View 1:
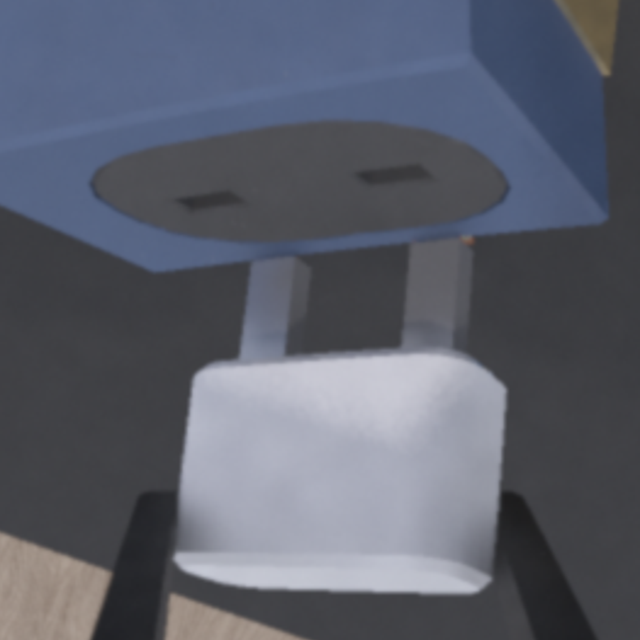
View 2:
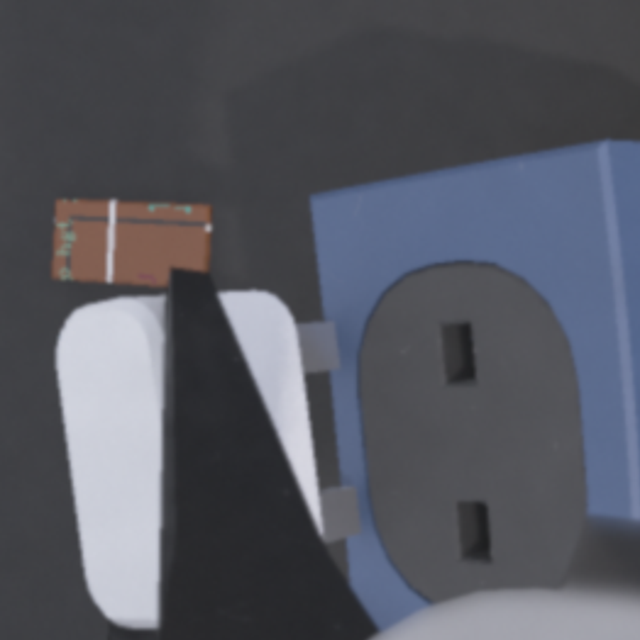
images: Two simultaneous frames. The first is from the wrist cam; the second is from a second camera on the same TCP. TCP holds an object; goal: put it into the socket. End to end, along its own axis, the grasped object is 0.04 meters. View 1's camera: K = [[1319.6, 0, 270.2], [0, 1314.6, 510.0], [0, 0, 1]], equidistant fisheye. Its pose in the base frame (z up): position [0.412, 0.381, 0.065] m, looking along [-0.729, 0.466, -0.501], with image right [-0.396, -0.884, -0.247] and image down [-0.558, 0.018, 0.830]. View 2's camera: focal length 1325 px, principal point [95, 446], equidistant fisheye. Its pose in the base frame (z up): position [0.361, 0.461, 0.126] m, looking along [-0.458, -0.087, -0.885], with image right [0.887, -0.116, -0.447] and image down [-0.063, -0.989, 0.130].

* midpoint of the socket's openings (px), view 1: [298, 190]
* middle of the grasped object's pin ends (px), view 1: [359, 252]
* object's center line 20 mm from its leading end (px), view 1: [344, 408]
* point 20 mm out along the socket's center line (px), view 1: [294, 370]
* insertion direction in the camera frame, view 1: [0.03, -1.00, 0.09]
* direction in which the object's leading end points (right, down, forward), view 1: [0.11, -0.98, 0.19]
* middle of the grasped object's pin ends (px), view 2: [338, 428]
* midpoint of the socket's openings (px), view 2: [464, 443]
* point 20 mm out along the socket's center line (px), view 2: [352, 468]
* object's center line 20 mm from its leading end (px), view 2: [238, 446]
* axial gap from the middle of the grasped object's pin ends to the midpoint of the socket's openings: 1.2 mm
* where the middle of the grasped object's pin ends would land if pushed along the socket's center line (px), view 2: [344, 427]
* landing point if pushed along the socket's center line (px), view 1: [359, 243]
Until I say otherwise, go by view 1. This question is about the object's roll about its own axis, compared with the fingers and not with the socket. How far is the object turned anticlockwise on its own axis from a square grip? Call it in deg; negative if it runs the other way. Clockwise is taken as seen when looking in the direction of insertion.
30.8
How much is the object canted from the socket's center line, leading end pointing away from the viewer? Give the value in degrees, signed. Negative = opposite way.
6.1
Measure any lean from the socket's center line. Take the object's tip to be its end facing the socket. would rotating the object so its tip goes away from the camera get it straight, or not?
no
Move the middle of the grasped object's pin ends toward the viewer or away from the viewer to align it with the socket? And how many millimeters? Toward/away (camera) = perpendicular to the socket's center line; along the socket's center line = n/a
19.6 mm toward
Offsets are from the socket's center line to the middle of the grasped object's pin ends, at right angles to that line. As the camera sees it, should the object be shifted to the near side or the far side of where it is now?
the near side
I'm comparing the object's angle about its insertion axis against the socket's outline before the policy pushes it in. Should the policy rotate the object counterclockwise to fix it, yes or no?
No.
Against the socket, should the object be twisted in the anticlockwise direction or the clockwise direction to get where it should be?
clockwise
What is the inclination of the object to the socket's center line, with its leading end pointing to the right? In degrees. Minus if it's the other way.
4.6
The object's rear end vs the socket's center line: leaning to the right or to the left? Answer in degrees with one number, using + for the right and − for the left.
-4.6
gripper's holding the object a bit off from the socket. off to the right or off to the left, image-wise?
to the right
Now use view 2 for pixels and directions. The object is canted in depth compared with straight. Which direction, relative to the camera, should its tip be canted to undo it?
Toward the camera
